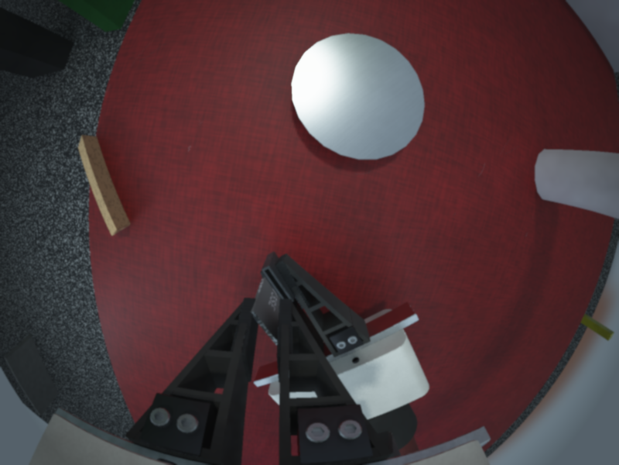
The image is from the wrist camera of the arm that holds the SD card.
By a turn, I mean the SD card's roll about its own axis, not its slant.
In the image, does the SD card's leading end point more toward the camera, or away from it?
away
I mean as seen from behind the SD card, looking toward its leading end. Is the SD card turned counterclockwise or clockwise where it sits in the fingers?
counterclockwise
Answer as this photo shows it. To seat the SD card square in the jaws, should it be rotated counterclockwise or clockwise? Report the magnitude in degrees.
31.8 degrees clockwise
